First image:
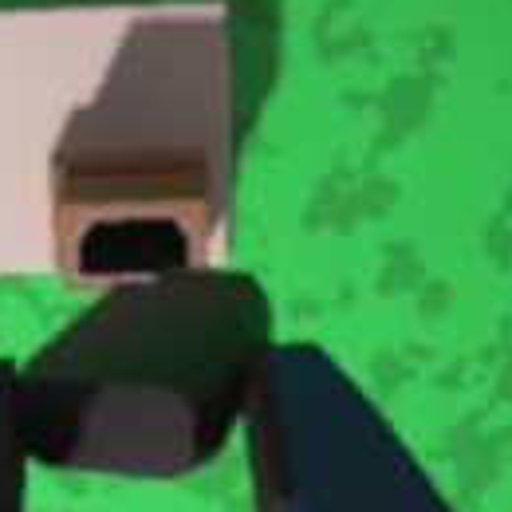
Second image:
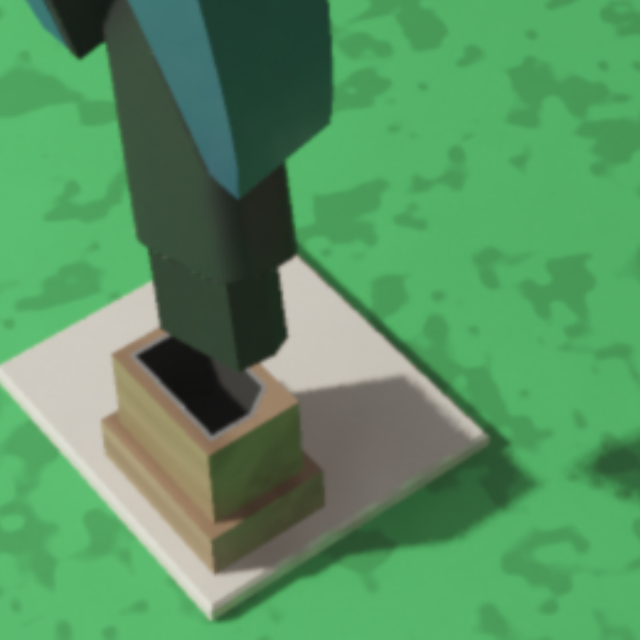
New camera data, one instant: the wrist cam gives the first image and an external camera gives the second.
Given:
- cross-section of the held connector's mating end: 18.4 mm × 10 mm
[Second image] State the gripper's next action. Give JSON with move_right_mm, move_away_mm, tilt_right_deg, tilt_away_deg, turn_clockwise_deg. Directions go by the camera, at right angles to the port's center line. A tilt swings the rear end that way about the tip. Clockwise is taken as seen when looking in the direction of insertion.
{"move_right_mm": -4.0, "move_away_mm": 9.9, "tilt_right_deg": 3, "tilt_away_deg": -21, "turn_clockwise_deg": 2}
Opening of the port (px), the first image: [133, 246]
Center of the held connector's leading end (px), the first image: [209, 300]
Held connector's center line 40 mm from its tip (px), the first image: [129, 397]
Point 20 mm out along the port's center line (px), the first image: [138, 298]
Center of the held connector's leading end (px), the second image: [230, 337]
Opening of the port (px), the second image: [204, 377]
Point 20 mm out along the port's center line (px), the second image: [194, 276]
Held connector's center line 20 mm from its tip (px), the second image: [209, 199]
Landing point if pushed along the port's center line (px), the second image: [238, 428]
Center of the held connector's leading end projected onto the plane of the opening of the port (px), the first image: [198, 253]
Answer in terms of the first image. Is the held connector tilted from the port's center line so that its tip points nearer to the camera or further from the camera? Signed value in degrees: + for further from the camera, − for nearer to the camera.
+11
